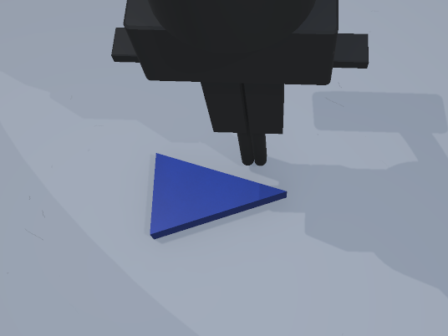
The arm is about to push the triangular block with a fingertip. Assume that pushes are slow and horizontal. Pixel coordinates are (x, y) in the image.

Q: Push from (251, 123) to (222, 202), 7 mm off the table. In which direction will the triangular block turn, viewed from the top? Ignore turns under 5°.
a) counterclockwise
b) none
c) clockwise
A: c
